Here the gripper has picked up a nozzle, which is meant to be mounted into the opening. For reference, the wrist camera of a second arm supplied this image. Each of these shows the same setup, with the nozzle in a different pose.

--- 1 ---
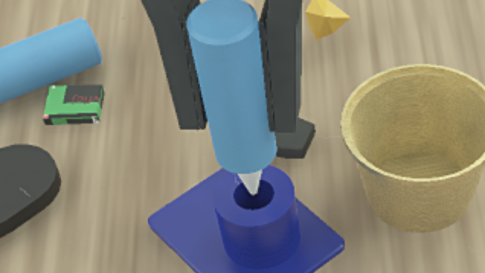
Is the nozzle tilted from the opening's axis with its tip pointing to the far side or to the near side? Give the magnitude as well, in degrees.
0.0°
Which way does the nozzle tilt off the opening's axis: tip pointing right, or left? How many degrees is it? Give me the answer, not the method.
0.0°
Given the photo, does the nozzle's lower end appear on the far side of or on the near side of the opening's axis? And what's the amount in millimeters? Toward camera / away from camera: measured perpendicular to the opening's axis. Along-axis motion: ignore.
0.0 mm

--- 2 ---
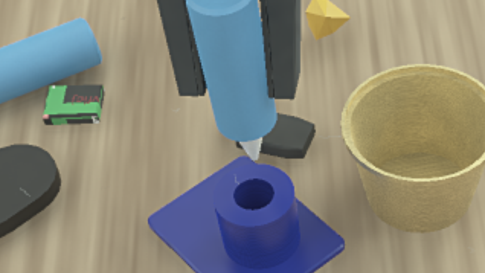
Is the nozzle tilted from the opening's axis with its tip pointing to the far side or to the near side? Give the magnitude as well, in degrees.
Far side, 2.8°
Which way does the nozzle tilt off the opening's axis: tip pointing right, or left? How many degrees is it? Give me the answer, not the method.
Right, 1.2°
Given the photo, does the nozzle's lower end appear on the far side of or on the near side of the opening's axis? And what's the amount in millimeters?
Far side, 9.2 mm

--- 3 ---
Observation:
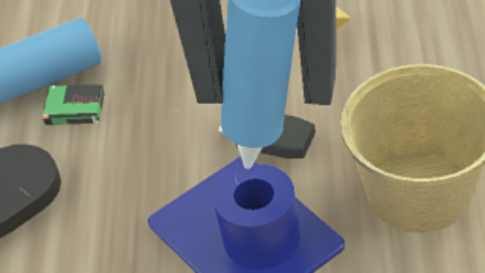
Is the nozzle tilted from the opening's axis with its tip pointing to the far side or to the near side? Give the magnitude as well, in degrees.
Far side, 2.8°
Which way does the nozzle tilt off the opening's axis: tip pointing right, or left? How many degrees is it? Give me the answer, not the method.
Left, 10.4°
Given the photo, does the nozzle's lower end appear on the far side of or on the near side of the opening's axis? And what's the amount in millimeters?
Far side, 4.4 mm

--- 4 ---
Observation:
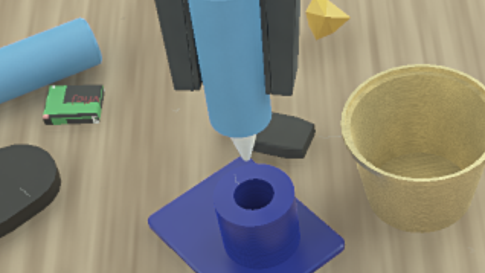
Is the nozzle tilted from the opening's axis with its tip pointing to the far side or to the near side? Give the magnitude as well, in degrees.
Far side, 0.5°
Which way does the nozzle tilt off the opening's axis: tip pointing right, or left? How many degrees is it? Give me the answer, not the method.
Left, 1.7°
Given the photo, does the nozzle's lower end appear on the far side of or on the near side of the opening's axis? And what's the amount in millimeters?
Far side, 5.0 mm
